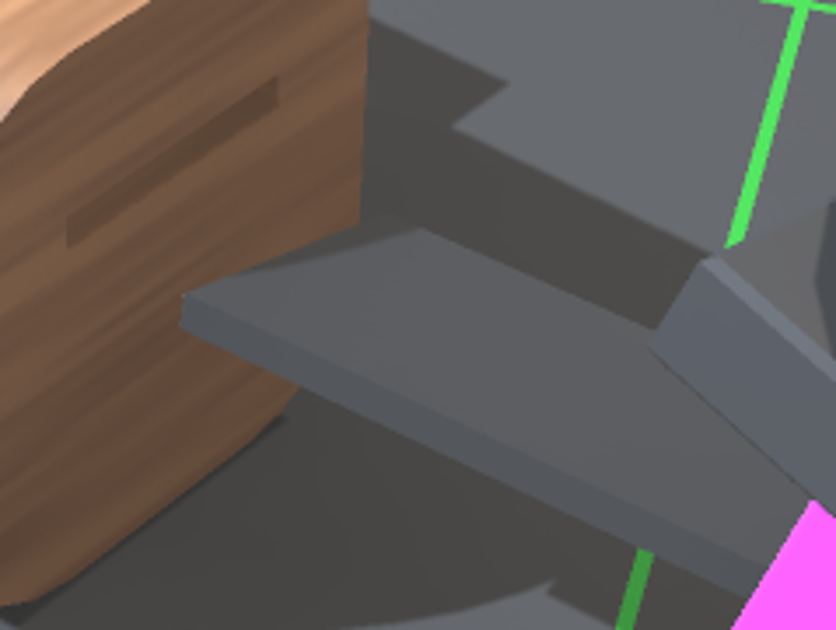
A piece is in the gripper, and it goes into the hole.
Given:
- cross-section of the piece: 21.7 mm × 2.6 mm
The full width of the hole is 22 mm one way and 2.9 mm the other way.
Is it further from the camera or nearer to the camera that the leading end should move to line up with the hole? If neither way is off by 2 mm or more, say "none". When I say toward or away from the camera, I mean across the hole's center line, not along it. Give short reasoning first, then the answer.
Leading end at (284, 268), hole at (175, 161)
Gap along the axis ≈ 9.0 mm
Pushed straight in, it lands at (181, 214)
Its miss has a component of 30.6 px further from the camera
Scale that way ≈ 7.59 px/mm
Offset = 30.6 / 7.59 = 4.0 mm
Answer: Nearer

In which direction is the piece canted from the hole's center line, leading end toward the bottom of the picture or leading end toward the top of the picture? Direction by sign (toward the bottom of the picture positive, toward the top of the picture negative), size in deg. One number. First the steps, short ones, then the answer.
Leading end at (284, 268)
30 mm back along its center line: (648, 435)
If it were straight, that would be at (649, 458)
The difference has a component of 20.0 px toward the top of the picture
At about 15.75 px/mm, that's 20.0 / 15.75 = 1.3 mm
Its back end leans asin(1.3 / 30) = 2° that way, so its leading end points toward the bottom of the picture
Answer: 2

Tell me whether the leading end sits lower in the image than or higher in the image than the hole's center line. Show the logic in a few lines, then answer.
Leading end at (284, 268), hole at (175, 161)
Gap along the axis ≈ 9.0 mm
Pushed straight in, it lands at (181, 214)
Its miss has a component of 44.5 px toward the bottom of the picture
Scale that way ≈ 14.74 px/mm
Offset = 44.5 / 14.74 = 3.0 mm
Answer: Lower

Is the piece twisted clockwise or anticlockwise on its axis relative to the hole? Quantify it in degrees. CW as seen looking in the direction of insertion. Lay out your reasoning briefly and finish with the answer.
Across its leading end, its midline runs from (281, 285) to (286, 250)
Matched to the hole, that would run from (284, 283) to (283, 252)
So it's rolled about 14° clockwise
Answer: Clockwise, 14 deg

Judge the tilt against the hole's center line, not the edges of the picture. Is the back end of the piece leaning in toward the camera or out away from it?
toward

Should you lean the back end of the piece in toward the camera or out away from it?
away
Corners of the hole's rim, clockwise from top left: (66, 217), (278, 73), (277, 107), (66, 252)
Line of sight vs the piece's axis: 58 deg
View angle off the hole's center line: 59 deg
